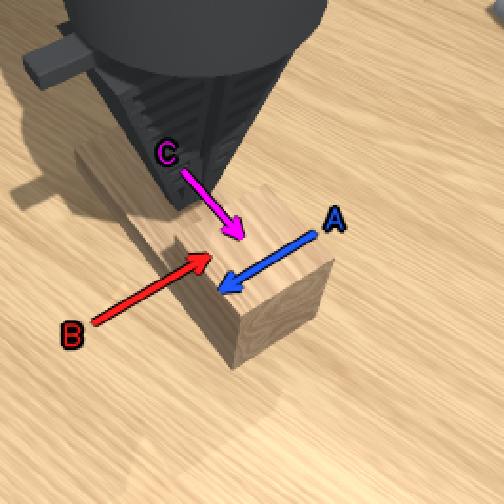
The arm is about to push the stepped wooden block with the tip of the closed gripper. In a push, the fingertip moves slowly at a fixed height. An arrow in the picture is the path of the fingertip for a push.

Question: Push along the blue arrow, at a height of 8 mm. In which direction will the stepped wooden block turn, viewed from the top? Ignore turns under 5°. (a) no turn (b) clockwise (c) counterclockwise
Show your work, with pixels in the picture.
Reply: The push goes from (313, 234) to (222, 289).
In the picture, it goes mostly left.
The center of mass is at (209, 241). Projected to the push's height, it's at (209, 251).
The push's line passes below the center of mass.
Pushing left, below the center of mass, turns it clockwise.
Answer: b
